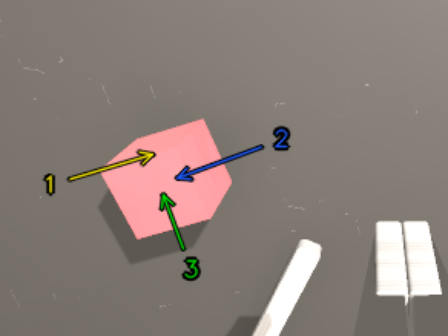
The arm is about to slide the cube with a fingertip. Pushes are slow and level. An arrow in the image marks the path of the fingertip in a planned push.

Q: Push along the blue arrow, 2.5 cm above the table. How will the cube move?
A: It slides along with almost no turn.
